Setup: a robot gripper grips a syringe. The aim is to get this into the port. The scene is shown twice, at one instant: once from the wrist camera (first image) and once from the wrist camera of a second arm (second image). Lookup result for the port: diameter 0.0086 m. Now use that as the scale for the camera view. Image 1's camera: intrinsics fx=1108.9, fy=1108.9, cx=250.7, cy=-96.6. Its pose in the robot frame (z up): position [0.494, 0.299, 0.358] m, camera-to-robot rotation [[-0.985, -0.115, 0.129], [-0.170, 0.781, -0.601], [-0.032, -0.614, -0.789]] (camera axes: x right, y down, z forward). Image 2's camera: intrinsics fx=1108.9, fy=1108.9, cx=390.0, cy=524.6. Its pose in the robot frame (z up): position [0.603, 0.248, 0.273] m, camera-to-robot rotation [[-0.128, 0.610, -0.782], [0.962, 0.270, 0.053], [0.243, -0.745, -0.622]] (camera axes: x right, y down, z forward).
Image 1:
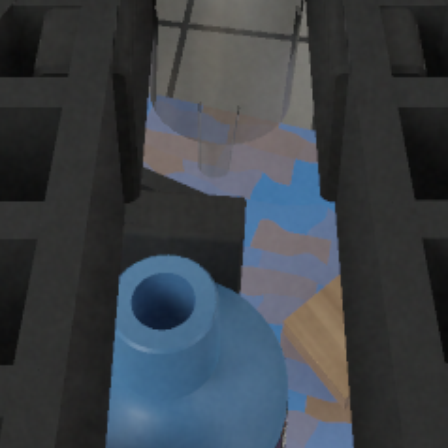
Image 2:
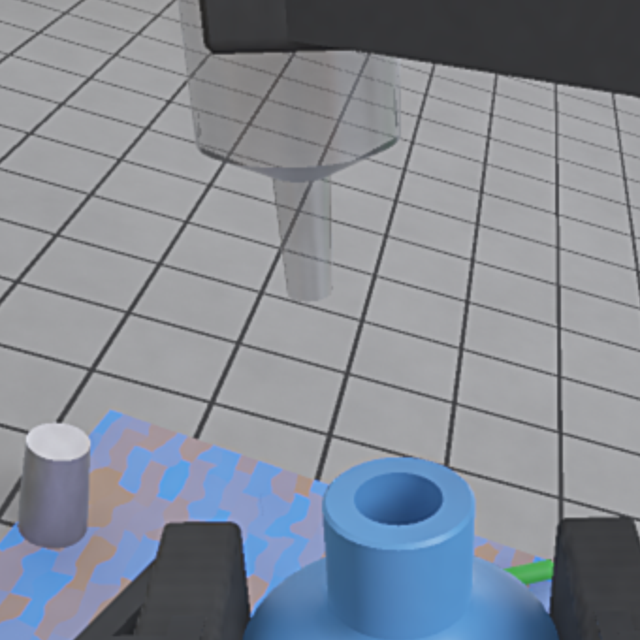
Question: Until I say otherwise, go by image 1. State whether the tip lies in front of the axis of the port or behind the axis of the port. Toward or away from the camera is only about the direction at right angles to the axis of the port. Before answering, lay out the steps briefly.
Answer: Image 1: tip at (214, 165), port at (163, 300)
Image 2: tip at (310, 292), port at (398, 498)
Let g be the gap along the axis, d the offset away from image 1's camera, and s the offset to the right in image 1
s ≈ 7.3 mm
In image 1 it looks 15.7 mm out along the axis: 0.55 g + 0.84 d - 0.04 s = 15.7
In image 2 it looks 18.7 mm out along the axis: 0.8 g - 0.07 d + 0.59 s = 18.7
Solving: g = 18.6 mm, d = 6.9 mm
=> behind
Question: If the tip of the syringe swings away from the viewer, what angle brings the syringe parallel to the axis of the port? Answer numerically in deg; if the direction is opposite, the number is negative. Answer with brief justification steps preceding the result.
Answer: If it were straight, the syringe would be seen about 39° from end-on
It's seen about 40° from end-on
Its tail end leans 40 - 39 = 1° away from the viewer, so its tip points toward the viewer
=> 1
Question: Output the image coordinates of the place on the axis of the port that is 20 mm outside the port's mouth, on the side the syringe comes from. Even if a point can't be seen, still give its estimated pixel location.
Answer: (157, 206)
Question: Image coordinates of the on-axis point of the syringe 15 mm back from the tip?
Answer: (221, 83)
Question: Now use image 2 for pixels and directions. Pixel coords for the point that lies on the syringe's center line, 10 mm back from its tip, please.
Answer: (302, 182)
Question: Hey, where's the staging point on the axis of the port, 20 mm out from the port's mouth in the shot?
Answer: (396, 309)
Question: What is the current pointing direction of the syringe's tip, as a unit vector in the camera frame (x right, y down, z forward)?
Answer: [0.03, 0.82, 0.57]
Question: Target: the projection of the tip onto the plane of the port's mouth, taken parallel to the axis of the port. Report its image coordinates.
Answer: (320, 461)
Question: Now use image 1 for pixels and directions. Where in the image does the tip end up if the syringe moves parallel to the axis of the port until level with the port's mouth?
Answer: (215, 252)
